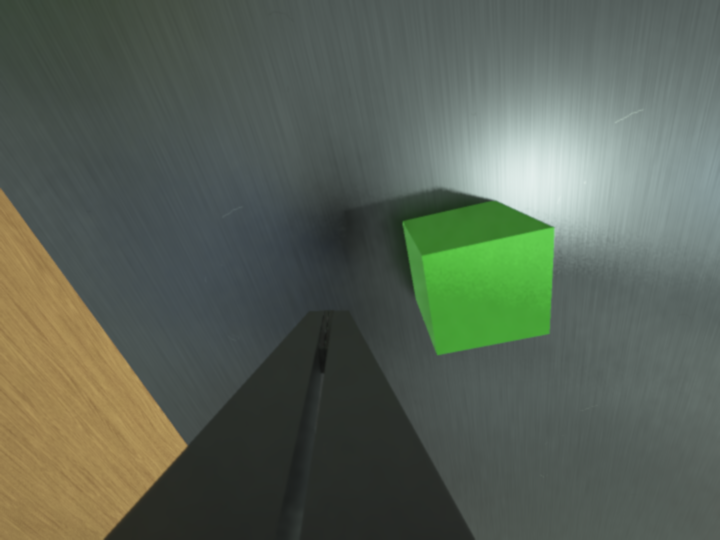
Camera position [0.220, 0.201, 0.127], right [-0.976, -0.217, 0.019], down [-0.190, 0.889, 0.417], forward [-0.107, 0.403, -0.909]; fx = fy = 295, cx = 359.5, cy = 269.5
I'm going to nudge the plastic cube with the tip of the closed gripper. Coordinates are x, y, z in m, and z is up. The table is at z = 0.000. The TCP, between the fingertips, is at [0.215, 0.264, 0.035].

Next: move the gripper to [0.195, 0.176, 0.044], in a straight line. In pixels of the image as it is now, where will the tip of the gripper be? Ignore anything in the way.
[480, 47]

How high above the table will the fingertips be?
0.044 m

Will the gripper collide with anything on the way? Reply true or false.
false

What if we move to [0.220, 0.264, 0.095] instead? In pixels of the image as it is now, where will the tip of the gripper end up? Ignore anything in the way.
[280, 506]

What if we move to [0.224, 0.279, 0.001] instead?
[311, 304]

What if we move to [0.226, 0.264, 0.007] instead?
[311, 281]

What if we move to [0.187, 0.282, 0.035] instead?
[390, 369]

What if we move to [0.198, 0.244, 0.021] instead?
[386, 265]
